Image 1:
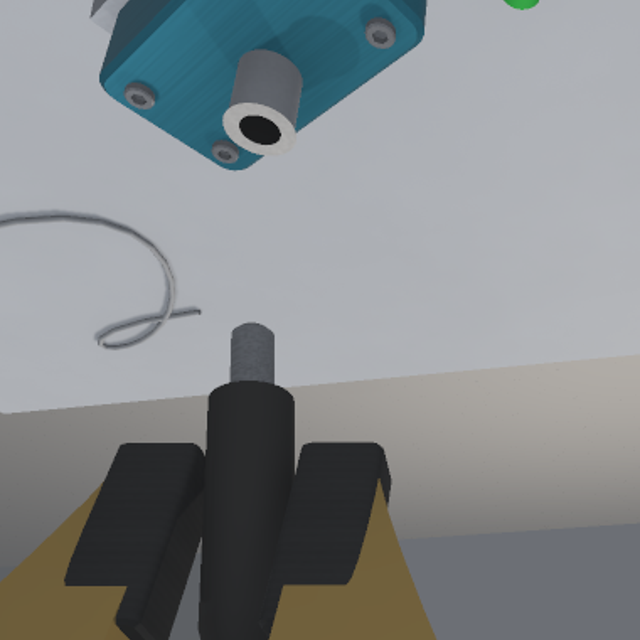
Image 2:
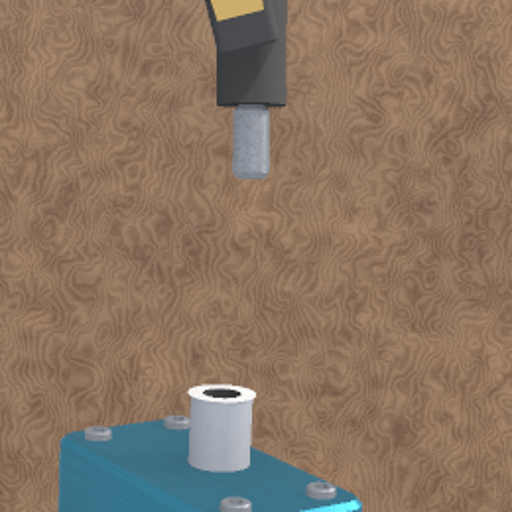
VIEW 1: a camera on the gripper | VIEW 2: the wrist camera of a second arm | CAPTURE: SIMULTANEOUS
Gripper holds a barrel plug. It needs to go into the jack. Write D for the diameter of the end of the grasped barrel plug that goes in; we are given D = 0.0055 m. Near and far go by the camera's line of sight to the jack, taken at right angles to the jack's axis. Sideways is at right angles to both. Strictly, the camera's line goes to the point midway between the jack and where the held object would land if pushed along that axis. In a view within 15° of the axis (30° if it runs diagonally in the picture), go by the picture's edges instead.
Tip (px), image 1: [253, 330]
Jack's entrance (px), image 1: [260, 130]
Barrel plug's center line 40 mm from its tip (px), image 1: [248, 623]
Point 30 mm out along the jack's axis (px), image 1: [227, 301]
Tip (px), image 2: [250, 178]
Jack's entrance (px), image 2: [222, 393]
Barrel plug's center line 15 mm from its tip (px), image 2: [251, 78]
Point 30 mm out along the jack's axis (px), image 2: [230, 199]
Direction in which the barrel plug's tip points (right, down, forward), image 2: [-0.01, 1.00, 0.05]
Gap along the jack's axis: 32.8 mm
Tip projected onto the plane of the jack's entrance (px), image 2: [241, 389]
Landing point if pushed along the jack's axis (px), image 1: [285, 144]
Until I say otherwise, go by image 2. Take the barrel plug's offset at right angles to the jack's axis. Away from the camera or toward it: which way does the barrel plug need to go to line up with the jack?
toward
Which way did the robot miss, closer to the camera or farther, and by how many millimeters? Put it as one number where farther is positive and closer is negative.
+2.8 mm
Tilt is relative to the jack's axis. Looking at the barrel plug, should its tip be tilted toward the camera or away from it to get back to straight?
away
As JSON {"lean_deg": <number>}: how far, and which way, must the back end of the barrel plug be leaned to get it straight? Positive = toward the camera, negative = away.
{"lean_deg": 9}
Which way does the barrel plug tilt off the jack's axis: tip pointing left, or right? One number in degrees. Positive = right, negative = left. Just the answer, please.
2
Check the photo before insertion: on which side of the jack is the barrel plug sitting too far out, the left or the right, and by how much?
The right, 2.9 mm
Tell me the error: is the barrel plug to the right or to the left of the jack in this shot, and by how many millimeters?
To the right, 2.9 millimeters
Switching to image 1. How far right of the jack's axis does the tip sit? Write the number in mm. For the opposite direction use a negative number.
3.8
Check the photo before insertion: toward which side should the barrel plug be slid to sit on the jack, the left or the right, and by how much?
The left, 3.8 mm
